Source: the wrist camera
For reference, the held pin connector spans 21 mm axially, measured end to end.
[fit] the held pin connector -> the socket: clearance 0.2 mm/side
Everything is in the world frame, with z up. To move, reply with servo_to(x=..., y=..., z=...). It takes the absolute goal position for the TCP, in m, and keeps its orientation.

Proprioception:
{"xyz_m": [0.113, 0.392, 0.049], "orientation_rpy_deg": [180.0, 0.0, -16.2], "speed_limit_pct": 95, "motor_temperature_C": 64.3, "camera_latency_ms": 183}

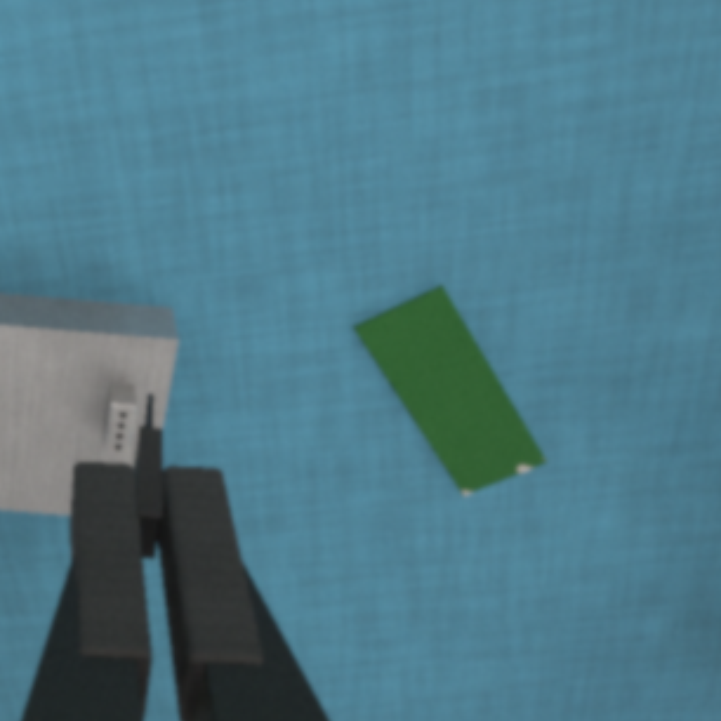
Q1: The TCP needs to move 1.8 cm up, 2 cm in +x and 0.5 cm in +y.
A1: servo_to(x=0.133, y=0.397, z=0.067)
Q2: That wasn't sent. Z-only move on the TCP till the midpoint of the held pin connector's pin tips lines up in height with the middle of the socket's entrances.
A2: servo_to(x=0.113, y=0.392, z=0.041)
